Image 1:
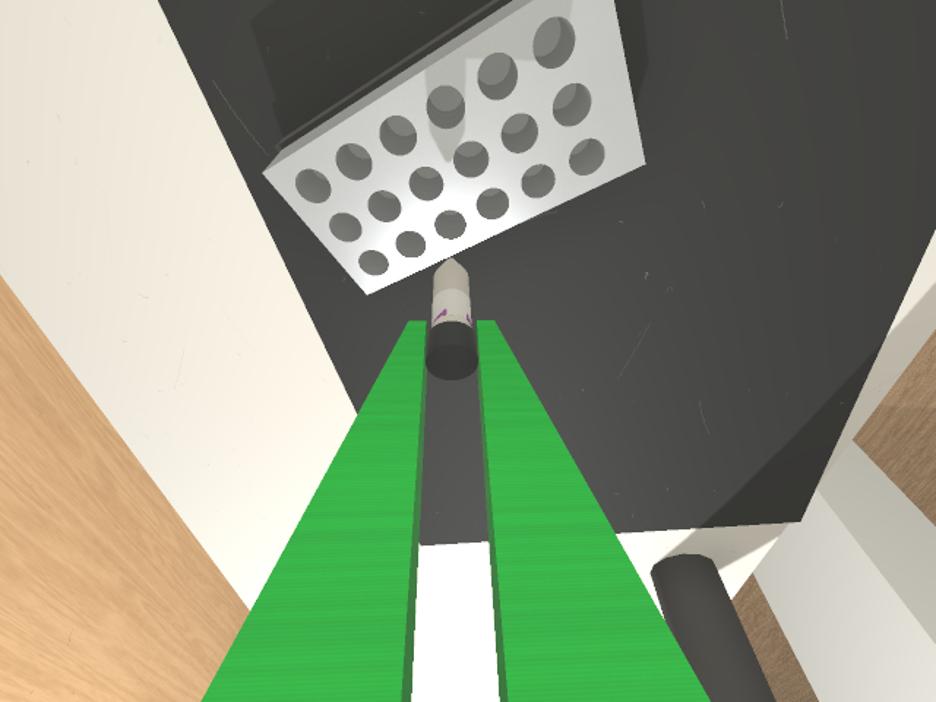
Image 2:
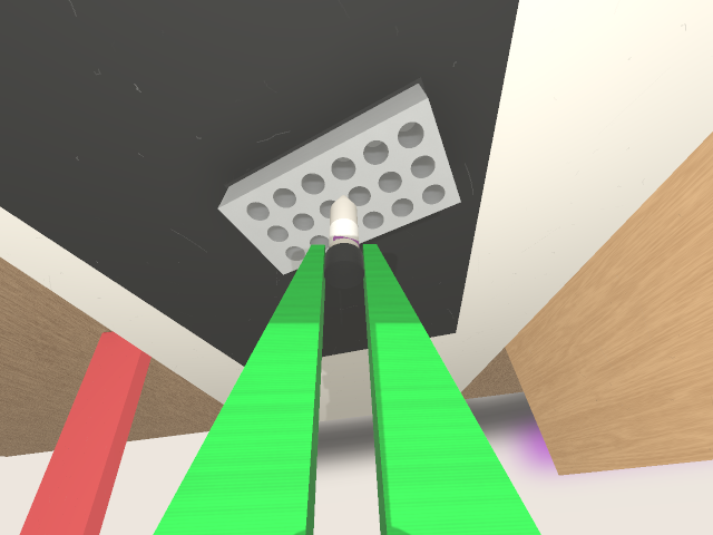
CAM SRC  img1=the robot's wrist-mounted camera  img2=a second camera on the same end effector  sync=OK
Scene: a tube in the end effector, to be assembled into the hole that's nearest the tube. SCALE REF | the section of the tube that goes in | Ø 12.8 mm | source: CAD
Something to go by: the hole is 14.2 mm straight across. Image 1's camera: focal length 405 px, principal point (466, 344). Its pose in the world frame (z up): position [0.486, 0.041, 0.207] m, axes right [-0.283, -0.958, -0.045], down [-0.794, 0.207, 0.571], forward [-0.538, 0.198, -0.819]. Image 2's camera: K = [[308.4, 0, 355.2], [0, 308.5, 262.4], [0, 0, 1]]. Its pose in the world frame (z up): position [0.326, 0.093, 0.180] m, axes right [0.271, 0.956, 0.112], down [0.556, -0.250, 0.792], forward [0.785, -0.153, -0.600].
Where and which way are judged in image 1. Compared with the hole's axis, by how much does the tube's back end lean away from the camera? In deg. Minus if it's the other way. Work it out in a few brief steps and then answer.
If it were straight, the tube would be seen about 32° from end-on
It's seen about 32° from end-on
Its back end leans 32 - 32 = 0°
Final answer: 0

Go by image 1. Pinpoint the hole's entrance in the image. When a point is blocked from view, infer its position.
(450, 225)

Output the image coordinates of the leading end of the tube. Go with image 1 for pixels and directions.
(451, 261)

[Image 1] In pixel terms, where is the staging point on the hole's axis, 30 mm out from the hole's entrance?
(450, 262)

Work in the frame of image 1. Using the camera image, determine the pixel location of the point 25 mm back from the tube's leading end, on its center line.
(451, 301)

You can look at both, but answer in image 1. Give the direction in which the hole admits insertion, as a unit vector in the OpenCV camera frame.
[-0.03, -0.69, 0.72]

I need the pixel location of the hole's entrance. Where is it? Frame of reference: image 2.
(343, 169)

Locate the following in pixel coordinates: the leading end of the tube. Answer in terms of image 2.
(343, 197)

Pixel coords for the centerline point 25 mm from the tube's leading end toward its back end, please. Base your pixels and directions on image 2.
(343, 227)

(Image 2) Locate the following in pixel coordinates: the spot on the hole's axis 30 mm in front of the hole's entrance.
(343, 196)

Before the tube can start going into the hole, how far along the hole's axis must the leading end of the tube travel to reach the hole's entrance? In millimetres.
30.3 mm

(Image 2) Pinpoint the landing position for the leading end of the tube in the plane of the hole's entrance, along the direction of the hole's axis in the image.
(343, 169)

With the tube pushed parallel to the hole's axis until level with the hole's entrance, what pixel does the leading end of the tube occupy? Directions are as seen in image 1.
(450, 224)
